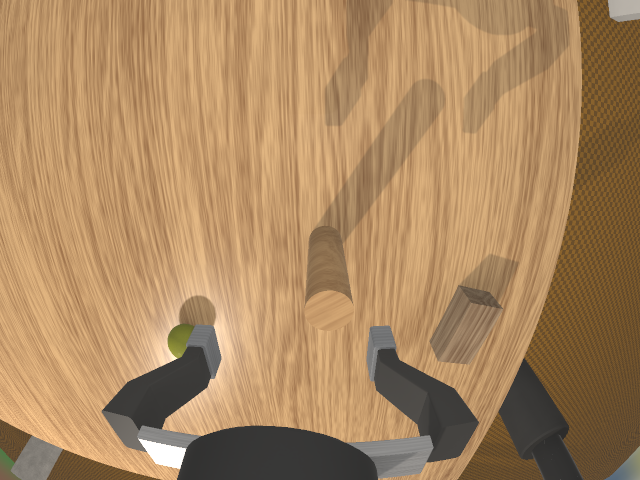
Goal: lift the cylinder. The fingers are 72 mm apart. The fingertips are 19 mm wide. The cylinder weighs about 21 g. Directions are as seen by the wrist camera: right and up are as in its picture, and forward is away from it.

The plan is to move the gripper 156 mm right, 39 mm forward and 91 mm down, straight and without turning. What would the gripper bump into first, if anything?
Nothing
